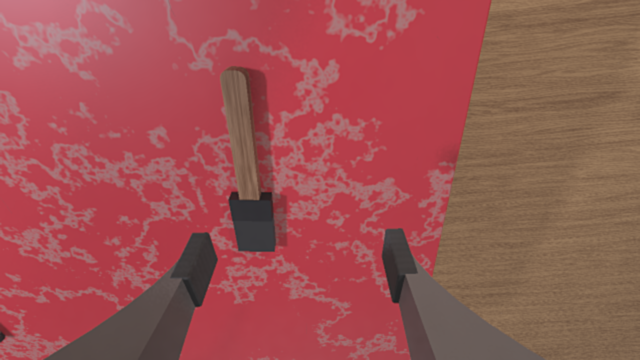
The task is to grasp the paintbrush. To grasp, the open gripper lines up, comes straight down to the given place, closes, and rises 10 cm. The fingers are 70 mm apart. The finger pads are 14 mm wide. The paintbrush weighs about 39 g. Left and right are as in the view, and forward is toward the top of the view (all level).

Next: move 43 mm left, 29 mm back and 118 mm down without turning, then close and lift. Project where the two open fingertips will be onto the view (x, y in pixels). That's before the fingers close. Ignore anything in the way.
[212, 160] and [298, 158]

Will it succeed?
No

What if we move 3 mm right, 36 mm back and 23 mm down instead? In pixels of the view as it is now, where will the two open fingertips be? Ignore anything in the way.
[245, 259] and [371, 256]

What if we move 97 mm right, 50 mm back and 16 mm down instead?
[414, 284] and [539, 282]

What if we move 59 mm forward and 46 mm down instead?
[217, 71] and [379, 67]

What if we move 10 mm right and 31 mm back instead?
[249, 291] and [396, 288]

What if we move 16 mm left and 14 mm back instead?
[184, 268] and [342, 265]

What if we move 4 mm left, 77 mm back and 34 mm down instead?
[247, 287] and [352, 285]

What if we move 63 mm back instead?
[238, 326] and [368, 324]

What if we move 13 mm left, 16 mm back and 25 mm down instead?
[210, 231] and [345, 229]
